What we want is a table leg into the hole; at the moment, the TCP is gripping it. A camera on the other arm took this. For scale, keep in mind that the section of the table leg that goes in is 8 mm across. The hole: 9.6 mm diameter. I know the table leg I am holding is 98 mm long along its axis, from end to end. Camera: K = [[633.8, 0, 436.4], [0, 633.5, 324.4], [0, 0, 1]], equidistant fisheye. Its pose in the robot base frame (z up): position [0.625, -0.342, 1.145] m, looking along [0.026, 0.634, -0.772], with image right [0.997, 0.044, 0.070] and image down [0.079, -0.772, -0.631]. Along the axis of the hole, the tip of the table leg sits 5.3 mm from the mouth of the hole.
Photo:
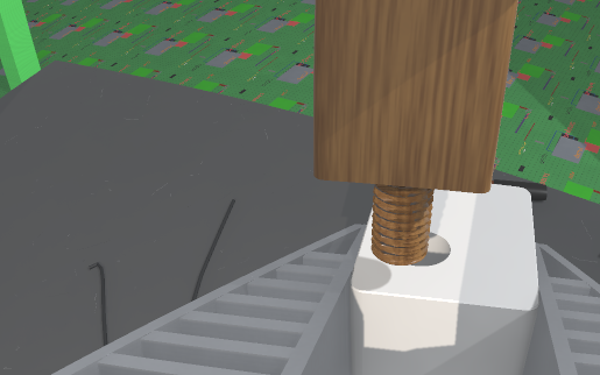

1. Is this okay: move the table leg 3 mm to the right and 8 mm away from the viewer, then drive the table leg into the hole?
Yes. It's already straight, so go ahead.
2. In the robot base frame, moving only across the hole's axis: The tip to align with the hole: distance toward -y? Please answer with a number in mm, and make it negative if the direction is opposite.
-8
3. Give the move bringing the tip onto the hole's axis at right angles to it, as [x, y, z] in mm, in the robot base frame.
[2.7, 8.5, -1.3]
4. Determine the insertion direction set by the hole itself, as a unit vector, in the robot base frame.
[0.00, -0.15, -0.99]
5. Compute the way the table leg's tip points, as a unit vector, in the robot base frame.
[-0.02, -0.17, -0.99]
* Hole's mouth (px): [419, 247]
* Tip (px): [399, 250]
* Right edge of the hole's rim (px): [450, 249]
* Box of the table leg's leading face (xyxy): [371, 235, 426, 266]
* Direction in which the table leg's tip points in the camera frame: [-0.09, 0.75, 0.66]
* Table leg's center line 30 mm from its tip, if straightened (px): [411, 38]
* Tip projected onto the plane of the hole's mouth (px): [397, 280]
